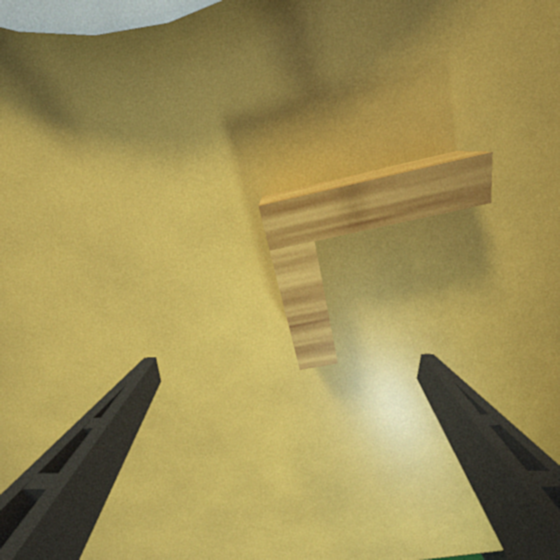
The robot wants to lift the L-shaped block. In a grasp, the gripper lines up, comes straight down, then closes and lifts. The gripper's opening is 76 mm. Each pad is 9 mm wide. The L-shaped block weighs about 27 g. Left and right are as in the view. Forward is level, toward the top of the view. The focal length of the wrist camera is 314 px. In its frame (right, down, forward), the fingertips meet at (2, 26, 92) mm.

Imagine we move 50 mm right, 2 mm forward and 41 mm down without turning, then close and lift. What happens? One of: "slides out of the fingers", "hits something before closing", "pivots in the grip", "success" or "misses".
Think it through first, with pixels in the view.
Open fingertips: (317, 302) and (504, 299)
Their height above the table: 11 mm
Way in: a finger hits the L-shaped block at (310, 304).
Answer: hits something before closing

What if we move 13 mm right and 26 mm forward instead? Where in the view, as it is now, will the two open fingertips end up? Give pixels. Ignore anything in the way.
(192, 289) and (485, 284)

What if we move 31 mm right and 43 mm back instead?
(265, 470) and (487, 469)
